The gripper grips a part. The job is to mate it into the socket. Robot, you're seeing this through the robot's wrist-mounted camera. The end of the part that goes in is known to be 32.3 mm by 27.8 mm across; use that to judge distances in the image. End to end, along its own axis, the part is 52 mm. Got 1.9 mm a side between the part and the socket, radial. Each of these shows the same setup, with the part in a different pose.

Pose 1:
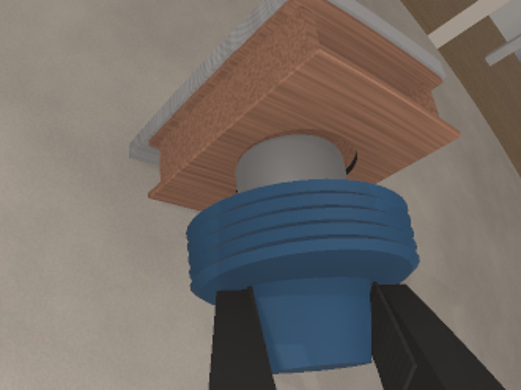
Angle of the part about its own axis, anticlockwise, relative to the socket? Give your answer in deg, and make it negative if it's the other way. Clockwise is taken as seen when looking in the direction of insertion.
30
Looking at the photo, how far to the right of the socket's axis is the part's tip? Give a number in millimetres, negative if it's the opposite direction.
-2.2
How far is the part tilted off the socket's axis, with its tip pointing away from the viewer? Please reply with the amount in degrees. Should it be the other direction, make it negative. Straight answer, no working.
-1
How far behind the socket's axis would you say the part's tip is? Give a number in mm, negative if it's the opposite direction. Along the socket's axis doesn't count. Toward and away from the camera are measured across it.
-2.1
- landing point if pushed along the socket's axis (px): (288, 161)
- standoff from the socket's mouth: 0.7 mm

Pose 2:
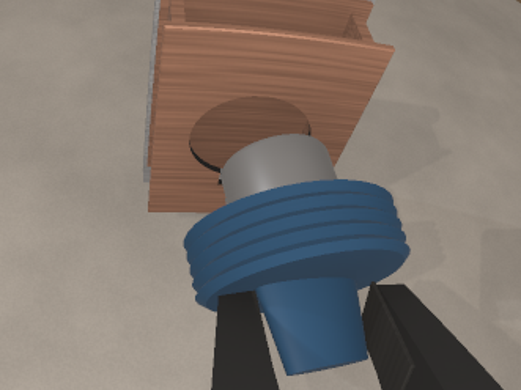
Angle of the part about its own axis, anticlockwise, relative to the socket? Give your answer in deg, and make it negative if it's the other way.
-21
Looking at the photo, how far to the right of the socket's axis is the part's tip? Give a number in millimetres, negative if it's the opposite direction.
4.9
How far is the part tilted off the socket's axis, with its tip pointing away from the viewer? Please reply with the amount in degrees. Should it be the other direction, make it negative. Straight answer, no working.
-10
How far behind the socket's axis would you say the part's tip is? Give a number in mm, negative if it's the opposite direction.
1.5
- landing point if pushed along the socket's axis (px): (269, 140)
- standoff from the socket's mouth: 7.6 mm

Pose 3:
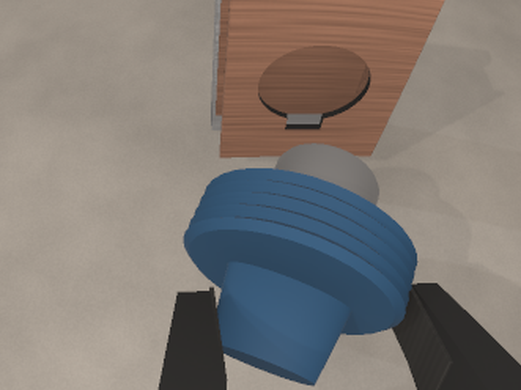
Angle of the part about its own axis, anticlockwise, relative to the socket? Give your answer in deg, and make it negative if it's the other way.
-3
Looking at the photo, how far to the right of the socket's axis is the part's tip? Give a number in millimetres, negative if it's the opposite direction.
-1.6
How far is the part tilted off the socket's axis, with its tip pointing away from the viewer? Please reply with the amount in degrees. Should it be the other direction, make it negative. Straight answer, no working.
10
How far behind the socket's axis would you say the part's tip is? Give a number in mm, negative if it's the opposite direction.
6.0
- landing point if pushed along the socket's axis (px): (312, 100)
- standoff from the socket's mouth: 26.5 mm

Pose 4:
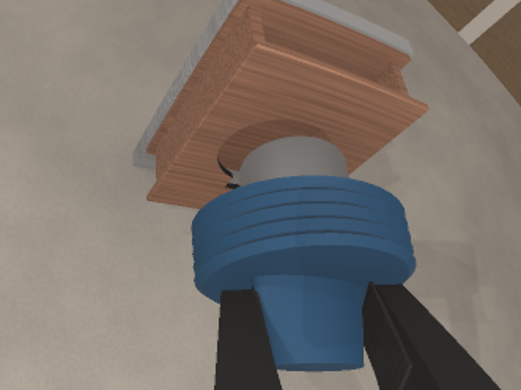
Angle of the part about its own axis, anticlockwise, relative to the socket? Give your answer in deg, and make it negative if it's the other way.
0
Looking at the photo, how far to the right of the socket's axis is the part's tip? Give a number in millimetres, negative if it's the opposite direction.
4.0
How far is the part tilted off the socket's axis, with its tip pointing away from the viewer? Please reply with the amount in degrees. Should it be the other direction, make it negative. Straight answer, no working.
0
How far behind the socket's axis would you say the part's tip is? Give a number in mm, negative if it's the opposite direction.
-5.0
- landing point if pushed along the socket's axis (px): (288, 142)
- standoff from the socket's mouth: 7.6 mm
